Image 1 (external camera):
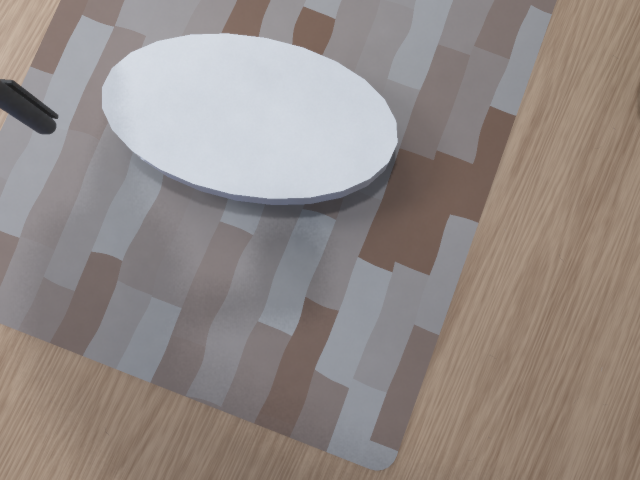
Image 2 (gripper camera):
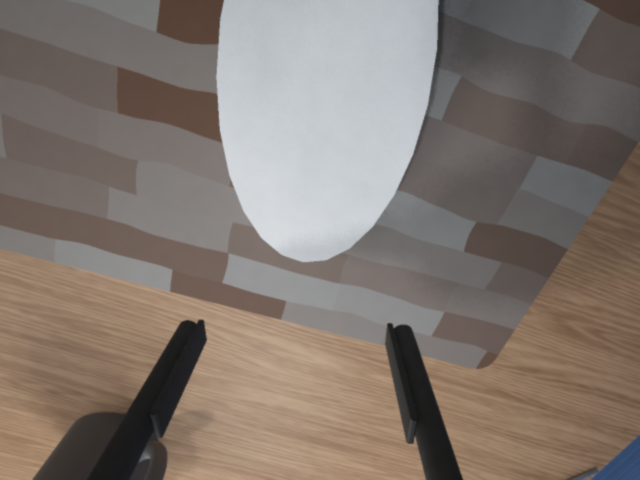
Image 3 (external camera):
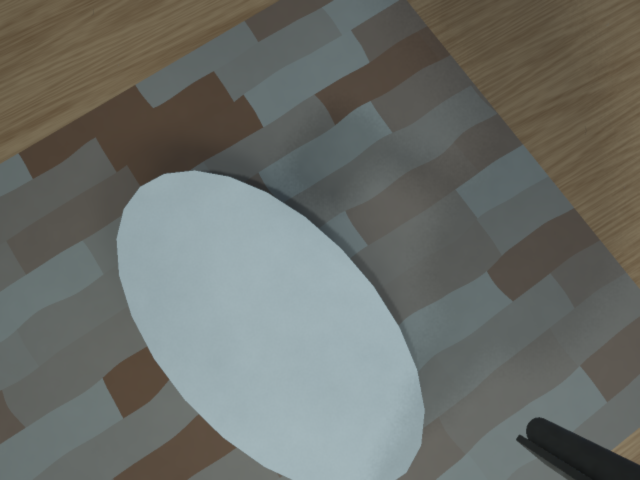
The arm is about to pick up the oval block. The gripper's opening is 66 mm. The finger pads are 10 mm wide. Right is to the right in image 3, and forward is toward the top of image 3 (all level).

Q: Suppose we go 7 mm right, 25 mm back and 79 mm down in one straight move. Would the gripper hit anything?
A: Yes.
